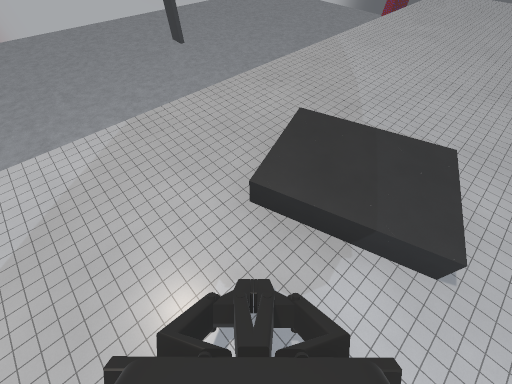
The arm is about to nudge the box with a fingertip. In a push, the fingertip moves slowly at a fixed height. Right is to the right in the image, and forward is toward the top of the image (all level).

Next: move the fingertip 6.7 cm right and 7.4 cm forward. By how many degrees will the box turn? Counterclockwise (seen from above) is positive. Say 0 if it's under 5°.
0
